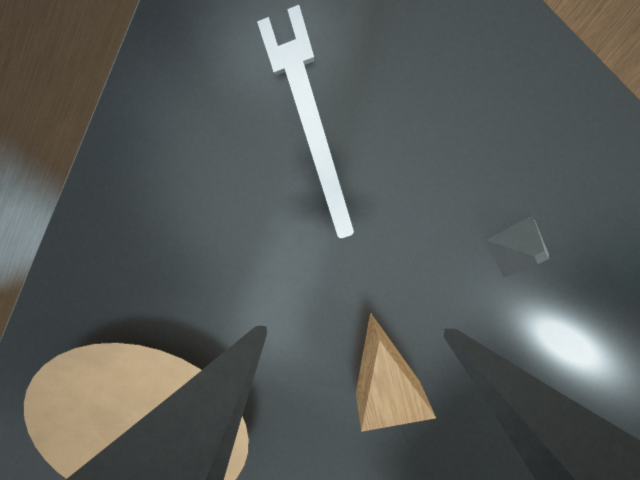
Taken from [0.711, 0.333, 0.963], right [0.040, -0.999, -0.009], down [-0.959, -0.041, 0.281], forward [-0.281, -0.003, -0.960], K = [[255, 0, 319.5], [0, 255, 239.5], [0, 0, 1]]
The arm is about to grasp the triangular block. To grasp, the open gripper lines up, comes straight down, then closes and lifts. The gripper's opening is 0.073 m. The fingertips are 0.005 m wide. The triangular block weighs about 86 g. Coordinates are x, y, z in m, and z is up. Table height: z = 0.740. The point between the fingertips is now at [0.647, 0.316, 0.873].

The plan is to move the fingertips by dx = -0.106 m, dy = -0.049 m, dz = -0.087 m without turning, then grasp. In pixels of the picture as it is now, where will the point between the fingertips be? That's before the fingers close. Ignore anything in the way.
[389, 375]

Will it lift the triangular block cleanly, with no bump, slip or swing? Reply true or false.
false
